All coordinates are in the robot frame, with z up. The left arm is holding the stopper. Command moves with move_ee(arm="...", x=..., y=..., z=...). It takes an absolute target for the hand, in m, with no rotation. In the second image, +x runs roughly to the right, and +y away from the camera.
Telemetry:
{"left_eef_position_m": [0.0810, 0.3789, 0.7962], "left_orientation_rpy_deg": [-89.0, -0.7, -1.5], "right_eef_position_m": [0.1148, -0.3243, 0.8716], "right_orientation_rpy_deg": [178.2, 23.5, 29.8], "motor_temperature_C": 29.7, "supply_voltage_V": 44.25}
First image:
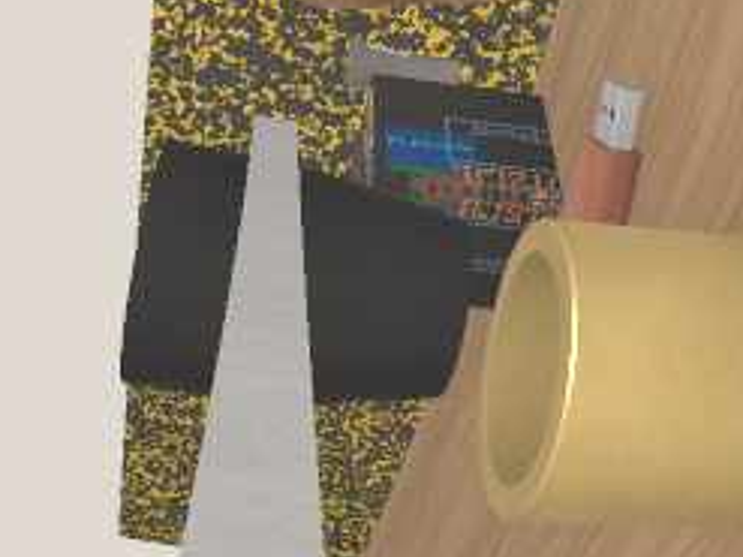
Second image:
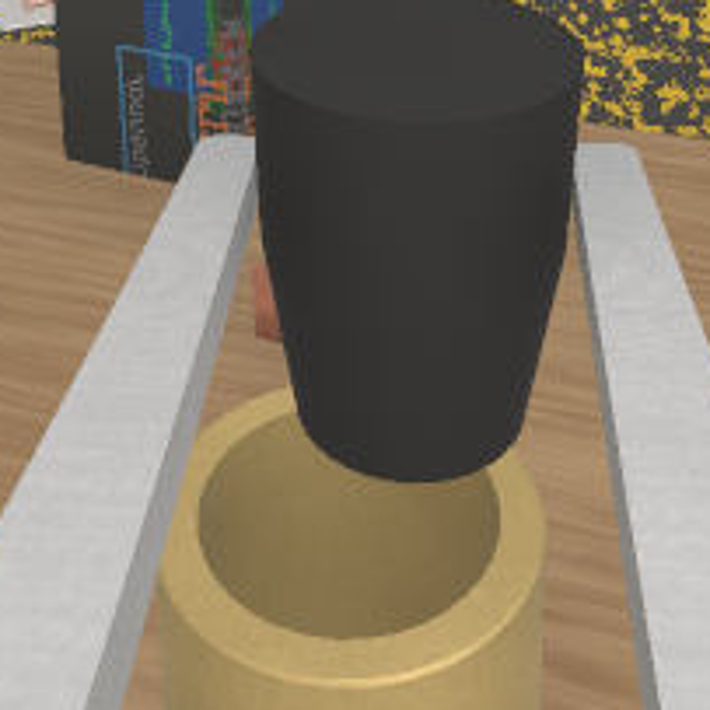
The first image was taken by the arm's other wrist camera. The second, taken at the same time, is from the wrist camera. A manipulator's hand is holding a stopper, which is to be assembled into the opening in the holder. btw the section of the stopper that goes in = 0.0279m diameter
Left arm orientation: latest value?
[-89.0, -0.7, -1.5]
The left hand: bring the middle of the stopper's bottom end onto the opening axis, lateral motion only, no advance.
move_ee(arm="left", x=0.0752, y=0.3762, z=0.7962)
